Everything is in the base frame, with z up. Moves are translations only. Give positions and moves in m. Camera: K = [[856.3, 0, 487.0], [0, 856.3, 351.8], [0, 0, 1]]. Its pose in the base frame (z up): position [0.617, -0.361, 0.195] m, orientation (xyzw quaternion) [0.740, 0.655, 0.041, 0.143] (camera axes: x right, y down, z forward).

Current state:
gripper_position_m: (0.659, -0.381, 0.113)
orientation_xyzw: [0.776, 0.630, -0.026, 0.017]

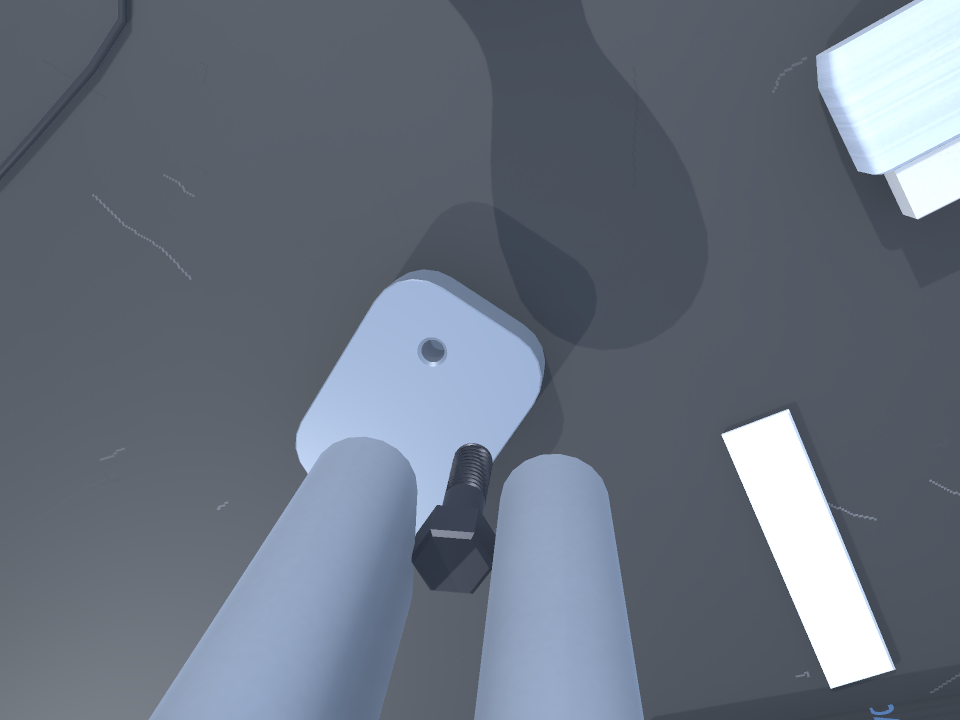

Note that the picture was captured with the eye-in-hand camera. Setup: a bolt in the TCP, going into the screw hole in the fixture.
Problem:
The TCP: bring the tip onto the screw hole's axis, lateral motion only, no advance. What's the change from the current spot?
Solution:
(0.007, -0.023, 0.000)

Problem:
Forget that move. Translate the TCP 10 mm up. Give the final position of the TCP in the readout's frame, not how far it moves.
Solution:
(0.659, -0.381, 0.123)
